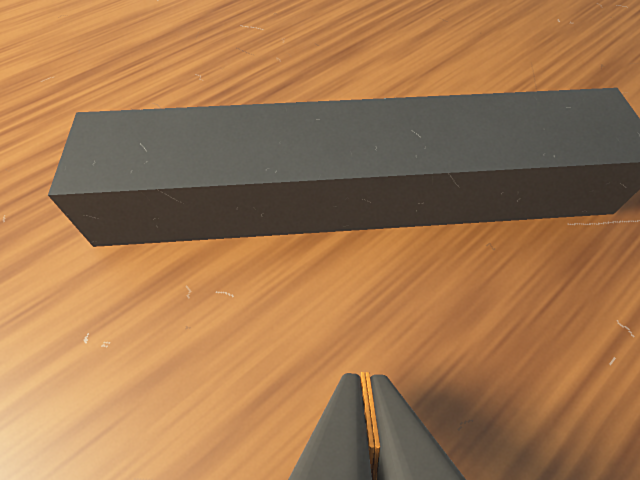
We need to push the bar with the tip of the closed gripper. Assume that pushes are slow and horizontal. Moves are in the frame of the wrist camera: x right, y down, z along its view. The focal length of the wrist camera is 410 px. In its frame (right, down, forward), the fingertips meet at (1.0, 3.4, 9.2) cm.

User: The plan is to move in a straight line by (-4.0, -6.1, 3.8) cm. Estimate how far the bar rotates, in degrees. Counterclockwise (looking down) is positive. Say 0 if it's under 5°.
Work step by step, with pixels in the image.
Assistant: The push goes from (363, 390) to (224, 153).
In the image, it goes mostly up.
The center of mass is at (359, 166).
The push's line passes left of the center of mass.
Pushing up, left of the center of mass, turns it clockwise.
Answer: -17
